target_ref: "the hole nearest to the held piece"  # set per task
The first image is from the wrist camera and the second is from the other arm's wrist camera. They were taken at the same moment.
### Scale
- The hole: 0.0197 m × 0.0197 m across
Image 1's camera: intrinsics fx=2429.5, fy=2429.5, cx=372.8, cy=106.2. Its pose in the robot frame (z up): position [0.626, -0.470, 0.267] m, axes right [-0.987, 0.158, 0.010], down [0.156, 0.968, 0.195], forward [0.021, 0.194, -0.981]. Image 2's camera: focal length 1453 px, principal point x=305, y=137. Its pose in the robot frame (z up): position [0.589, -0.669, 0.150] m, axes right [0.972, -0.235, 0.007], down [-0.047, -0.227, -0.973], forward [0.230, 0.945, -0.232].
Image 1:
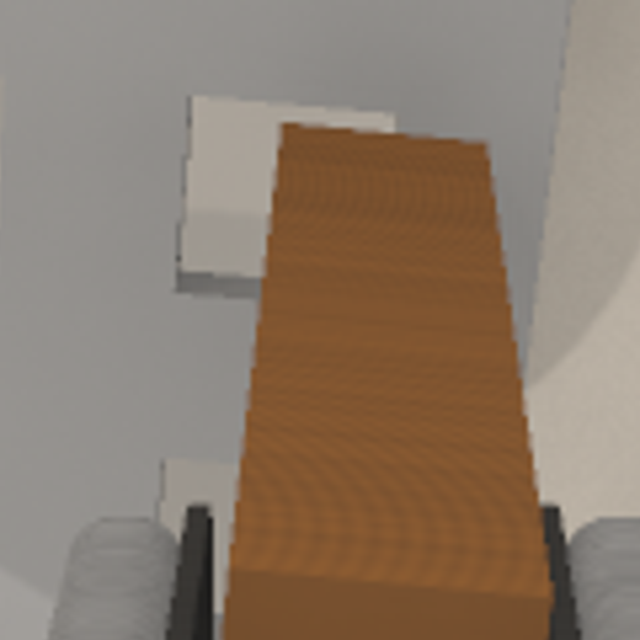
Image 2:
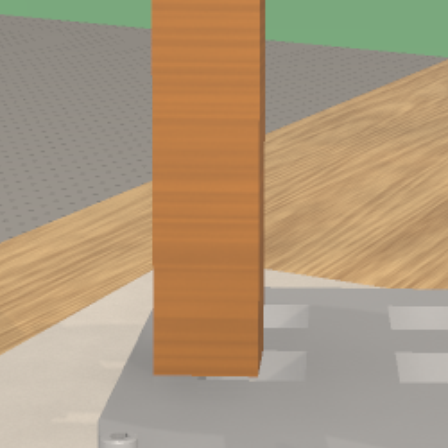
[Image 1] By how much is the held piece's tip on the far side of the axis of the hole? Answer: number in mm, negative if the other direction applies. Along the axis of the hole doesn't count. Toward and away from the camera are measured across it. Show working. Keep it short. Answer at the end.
Image 1: leading end at x=373, y=229, hole at x=286, y=205
Image 2: leading end at x=210, y=361, hole at x=253, y=364
Let g be the gap along the axis, d the offset away from image 1's camera, and s the offset to the right in image 1
s ≈ 8.3 mm
In image 1 it looks 1.4 mm out along the axis: 0.33 g + 0.94 d - 0.05 s = 1.4
In image 2 it looks 0.7 mm out along the axis: 0.96 g + 0.28 d = 0.7
Solving: g = 0.2 mm, d = 1.9 mm
Answer: 1.9
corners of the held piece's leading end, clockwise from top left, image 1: x=281, y=122, x=487, y=142, x=463, y=333, x=262, y=313
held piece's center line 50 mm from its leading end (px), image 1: x=373, y=459
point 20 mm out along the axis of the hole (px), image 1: x=278, y=282
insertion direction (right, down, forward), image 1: [0.00, -0.29, 0.96]
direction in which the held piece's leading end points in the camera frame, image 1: [0.00, -0.29, 0.96]
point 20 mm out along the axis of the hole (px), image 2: x=254, y=260
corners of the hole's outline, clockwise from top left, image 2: x=206, y=349, x=306, y=351, x=305, y=381, x=197, y=379
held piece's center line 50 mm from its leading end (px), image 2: x=210, y=98
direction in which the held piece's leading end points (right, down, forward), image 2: [-0.01, 0.99, 0.13]
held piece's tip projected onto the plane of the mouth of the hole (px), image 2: x=210, y=361
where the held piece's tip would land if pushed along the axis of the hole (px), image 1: x=373, y=228
